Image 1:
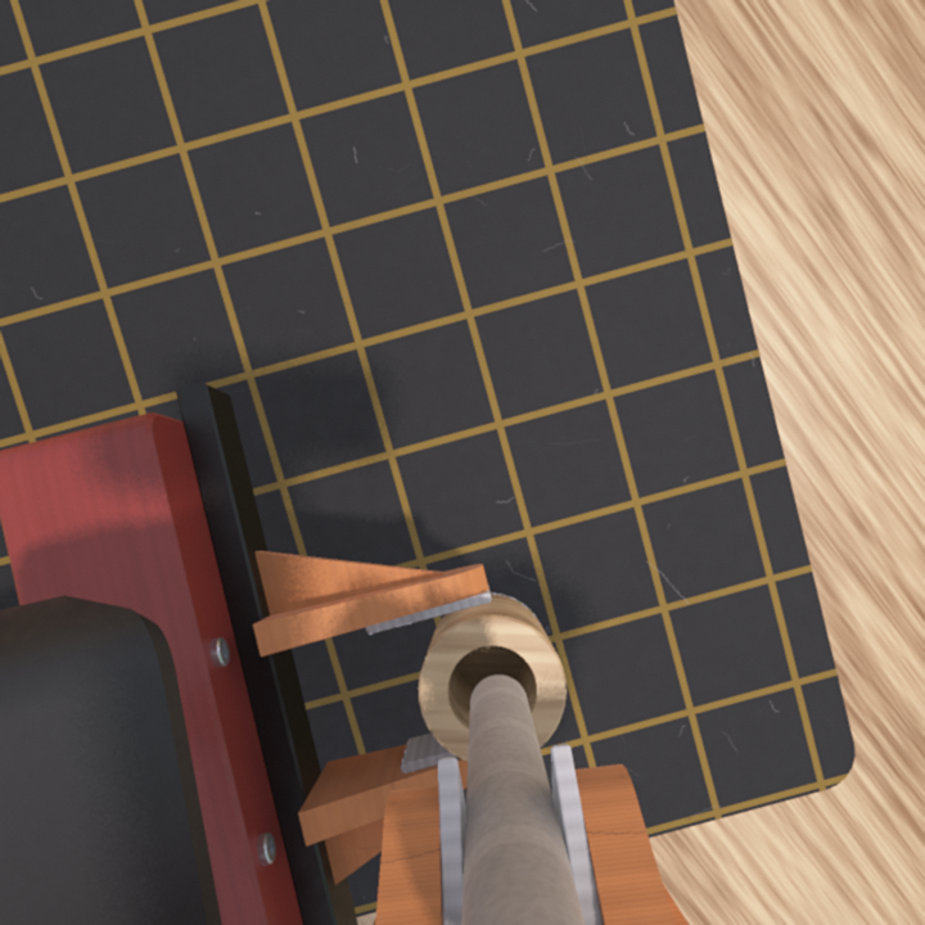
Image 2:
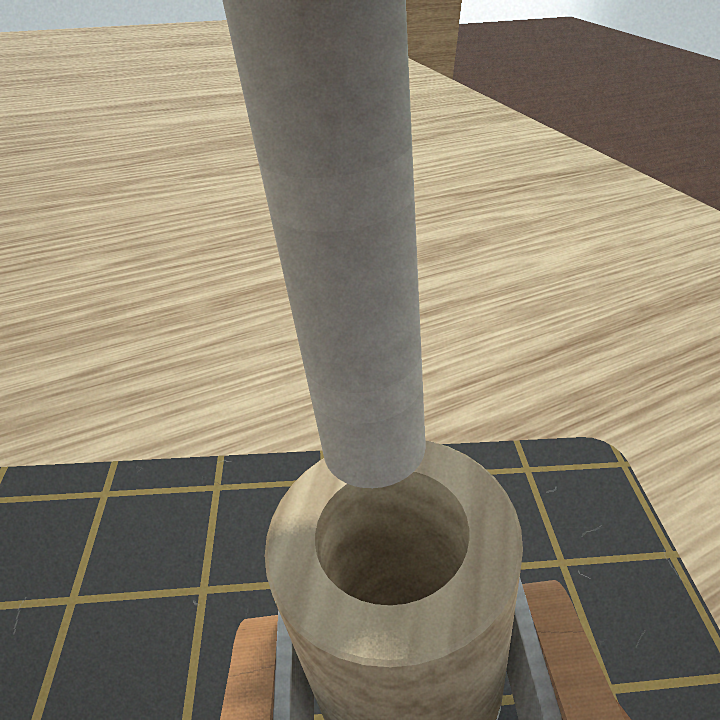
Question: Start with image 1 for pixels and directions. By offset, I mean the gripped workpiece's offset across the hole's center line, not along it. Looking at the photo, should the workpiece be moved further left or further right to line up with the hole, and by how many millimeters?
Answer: Further left, 0.7 mm
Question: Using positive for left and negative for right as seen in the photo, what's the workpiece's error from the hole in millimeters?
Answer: -0.7 mm
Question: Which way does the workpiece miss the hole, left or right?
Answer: right
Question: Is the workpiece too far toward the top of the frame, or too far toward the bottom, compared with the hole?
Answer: Too far toward the top
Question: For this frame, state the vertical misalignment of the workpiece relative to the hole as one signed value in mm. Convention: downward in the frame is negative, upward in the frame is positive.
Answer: +0.8 mm
